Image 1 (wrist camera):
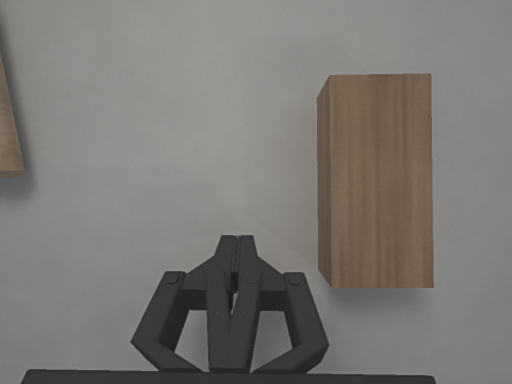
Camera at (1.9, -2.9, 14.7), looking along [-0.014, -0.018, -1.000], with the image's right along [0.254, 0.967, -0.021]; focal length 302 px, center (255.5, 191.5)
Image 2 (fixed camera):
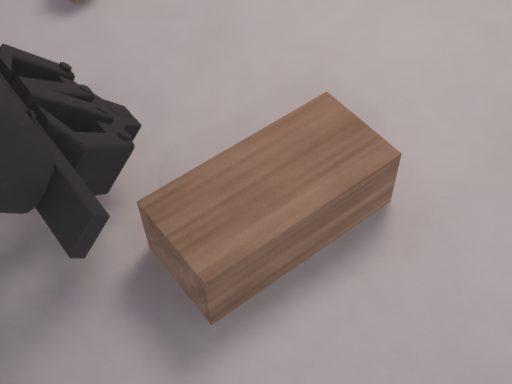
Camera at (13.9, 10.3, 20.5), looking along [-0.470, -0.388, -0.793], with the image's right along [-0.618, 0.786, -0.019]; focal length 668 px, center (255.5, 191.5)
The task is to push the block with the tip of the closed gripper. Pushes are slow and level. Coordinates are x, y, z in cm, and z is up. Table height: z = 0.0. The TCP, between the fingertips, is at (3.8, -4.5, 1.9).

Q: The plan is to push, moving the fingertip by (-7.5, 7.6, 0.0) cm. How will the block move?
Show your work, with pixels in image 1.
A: The push goes from (238, 247) to (366, 29).
In image 1, it goes mostly up.
The center of mass is at (368, 182). Projected to the push's height, it's at (373, 181).
The push's line passes left of the center of mass.
Pushing up, left of the center of mass, turns it clockwise.
Answer: It slides, and turns clockwise by about 15° (seen from above).

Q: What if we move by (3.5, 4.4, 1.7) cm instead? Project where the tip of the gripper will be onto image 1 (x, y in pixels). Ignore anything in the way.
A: (375, 319)

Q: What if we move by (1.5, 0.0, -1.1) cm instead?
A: (248, 275)
